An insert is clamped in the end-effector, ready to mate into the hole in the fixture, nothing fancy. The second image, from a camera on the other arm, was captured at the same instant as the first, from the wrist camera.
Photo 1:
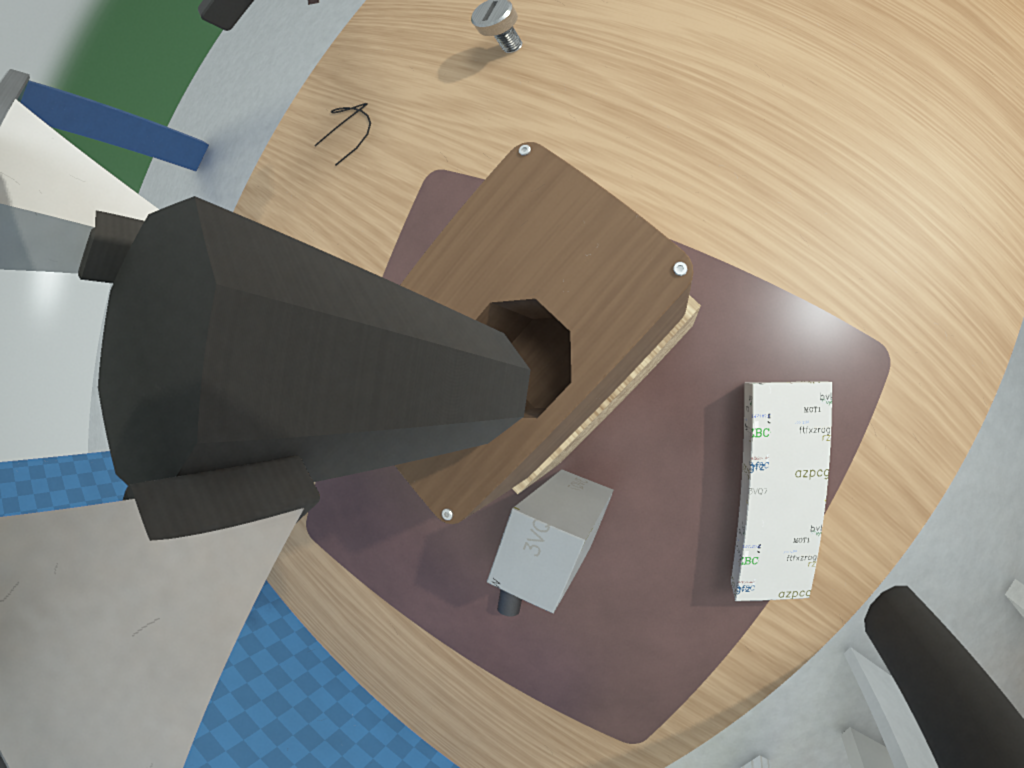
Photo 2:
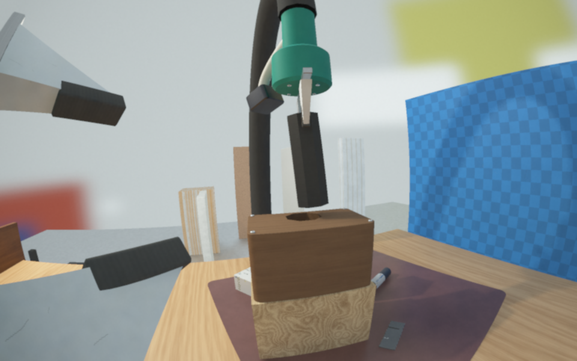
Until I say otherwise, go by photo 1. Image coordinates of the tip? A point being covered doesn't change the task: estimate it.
(474, 385)

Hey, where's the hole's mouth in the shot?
(513, 358)

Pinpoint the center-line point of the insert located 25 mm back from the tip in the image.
(438, 381)

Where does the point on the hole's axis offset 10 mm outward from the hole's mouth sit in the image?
(502, 357)

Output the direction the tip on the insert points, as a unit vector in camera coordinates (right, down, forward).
[0.30, 0.05, 0.95]

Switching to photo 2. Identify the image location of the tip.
(312, 204)

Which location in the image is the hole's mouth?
(303, 216)

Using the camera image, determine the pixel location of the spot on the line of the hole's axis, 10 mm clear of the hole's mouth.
(303, 208)

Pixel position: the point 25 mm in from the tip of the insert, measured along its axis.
(310, 183)

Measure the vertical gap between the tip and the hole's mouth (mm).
13.4

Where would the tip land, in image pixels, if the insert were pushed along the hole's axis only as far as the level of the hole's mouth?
(313, 215)

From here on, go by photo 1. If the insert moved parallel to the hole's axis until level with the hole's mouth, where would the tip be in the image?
(491, 384)

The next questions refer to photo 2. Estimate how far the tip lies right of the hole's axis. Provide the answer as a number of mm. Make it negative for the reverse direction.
11.5

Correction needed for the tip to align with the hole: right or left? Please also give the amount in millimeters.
11.5 mm left

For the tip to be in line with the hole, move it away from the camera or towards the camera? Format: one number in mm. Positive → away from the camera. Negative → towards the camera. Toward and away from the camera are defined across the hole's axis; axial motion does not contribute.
-3.2

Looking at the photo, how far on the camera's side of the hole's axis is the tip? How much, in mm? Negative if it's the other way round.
-3.2

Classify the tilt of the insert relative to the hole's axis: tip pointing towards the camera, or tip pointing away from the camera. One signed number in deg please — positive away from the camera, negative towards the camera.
1

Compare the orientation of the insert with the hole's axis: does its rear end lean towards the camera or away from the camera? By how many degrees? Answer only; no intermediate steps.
1° towards

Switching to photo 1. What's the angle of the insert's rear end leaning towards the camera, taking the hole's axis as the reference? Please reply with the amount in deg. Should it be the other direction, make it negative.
3

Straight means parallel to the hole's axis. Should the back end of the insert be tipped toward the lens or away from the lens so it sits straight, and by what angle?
Away from the lens, 3°
